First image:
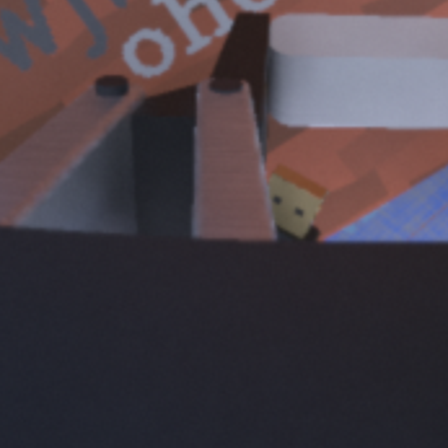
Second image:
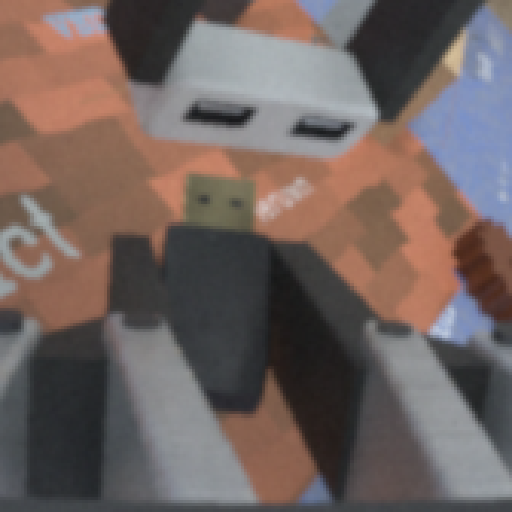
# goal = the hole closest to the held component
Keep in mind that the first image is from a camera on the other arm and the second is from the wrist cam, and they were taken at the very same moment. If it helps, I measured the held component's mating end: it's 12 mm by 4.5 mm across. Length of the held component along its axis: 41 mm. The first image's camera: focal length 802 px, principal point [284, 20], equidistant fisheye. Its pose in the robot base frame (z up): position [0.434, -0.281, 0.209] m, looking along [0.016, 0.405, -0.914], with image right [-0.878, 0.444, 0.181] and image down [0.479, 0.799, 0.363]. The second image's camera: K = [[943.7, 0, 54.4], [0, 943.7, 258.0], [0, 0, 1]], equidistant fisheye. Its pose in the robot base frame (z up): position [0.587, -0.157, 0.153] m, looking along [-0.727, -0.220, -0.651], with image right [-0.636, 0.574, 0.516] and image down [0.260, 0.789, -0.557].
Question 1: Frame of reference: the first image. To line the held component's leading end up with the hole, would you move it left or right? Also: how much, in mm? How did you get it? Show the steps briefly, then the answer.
Tip at [301, 181], hole at [336, 110]
Gap along the axis ≈ 16.9 mm
Pushed straight in, it lands at [304, 113]
Its miss has a component of 32.0 px left
Scale that way ≈ 5.06 px/mm
Offset = 32.0 / 5.06 = 6.3 mm
So: 6.3 mm right
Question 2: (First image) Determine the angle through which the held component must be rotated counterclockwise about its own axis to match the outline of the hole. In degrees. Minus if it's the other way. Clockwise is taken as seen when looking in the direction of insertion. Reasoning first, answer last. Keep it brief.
Across its tip, its midline runs from [276, 167] to [326, 195]
Matched to the hole, that would run from [273, 173] to [328, 188]
So it's rolled about 21° counterclockwise
So: -21
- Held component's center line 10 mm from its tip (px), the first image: [284, 214]
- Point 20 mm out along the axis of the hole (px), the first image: [330, 189]
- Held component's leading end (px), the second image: [219, 182]
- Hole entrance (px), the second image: [220, 114]
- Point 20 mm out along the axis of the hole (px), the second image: [250, 204]
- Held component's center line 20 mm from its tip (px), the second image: [214, 282]
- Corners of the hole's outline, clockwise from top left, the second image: [198, 101], [254, 109], [241, 126], [184, 118]
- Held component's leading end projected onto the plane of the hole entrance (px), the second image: [194, 105]
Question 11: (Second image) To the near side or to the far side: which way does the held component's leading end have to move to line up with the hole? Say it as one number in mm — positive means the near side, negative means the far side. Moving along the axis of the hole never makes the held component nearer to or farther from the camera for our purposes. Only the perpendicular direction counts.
-5.2
